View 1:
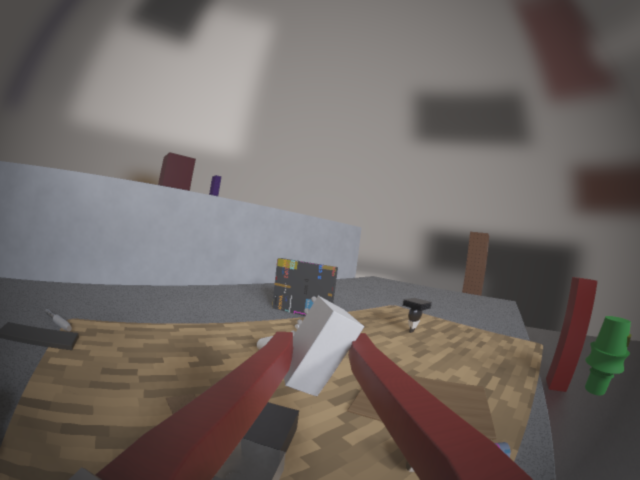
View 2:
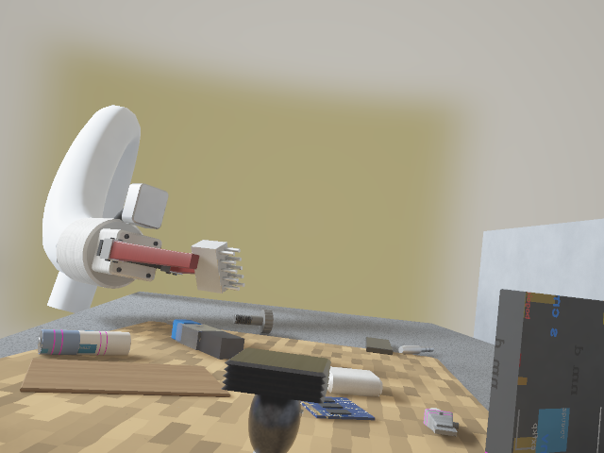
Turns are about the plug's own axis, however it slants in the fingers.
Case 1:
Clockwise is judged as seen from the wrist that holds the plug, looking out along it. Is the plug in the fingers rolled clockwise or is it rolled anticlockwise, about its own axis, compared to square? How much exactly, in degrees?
31.1 degrees clockwise
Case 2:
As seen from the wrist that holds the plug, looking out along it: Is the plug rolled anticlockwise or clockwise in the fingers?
Clockwise
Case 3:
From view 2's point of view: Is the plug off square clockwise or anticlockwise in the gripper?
Anticlockwise
